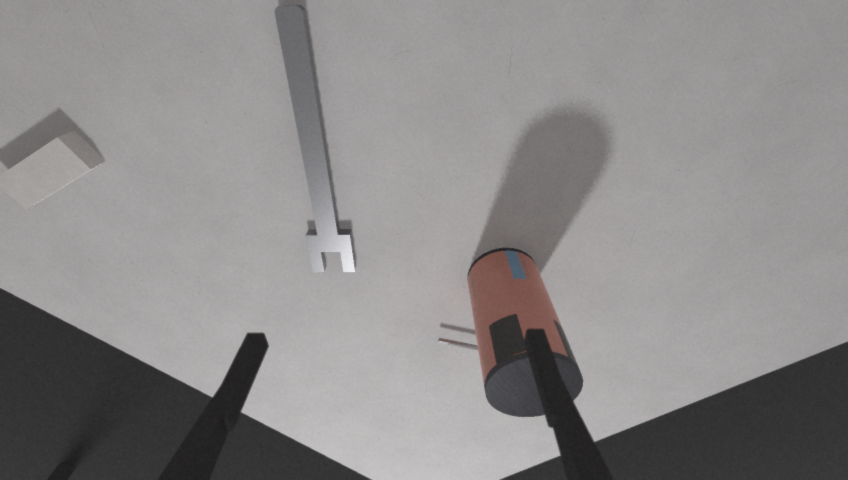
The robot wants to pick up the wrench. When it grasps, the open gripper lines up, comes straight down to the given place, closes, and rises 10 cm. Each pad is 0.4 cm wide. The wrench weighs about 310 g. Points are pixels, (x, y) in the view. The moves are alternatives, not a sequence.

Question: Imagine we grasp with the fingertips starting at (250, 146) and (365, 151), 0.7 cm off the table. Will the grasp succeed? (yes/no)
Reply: yes

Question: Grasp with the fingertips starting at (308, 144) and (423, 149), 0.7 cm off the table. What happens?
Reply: A finger hits the wrench on the way in.

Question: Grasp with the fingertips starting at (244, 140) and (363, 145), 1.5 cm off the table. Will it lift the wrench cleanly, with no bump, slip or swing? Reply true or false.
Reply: false
